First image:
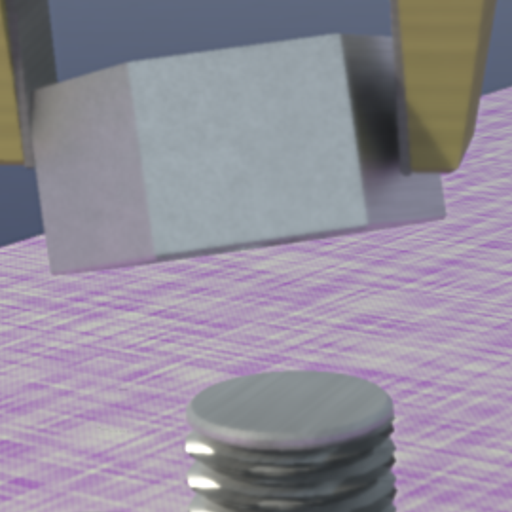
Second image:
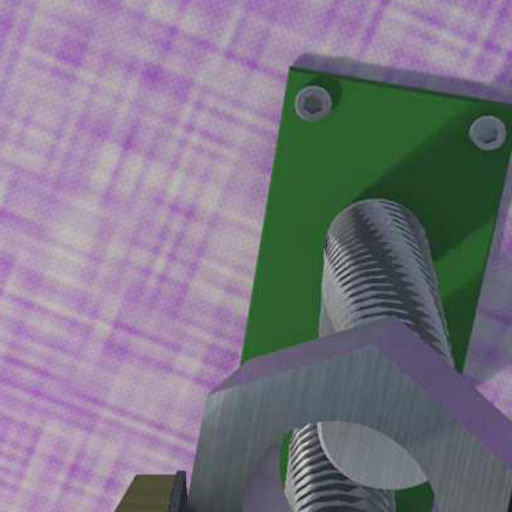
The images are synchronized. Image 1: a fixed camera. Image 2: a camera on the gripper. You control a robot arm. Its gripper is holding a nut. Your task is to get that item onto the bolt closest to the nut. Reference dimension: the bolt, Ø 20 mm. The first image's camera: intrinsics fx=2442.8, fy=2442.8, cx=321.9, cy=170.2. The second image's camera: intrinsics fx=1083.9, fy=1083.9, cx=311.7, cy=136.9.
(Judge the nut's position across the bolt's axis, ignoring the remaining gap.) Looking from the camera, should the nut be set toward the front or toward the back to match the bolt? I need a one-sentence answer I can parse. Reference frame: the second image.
It should be set toward the back.
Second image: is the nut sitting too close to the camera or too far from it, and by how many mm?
too close to the camera, 2.6 mm
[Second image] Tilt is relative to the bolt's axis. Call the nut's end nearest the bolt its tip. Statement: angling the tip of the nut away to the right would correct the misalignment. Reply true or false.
false
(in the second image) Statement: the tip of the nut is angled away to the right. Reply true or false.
true
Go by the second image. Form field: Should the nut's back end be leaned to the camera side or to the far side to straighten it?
The back end should be leaned 14° to the far side.
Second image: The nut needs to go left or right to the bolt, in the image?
Right
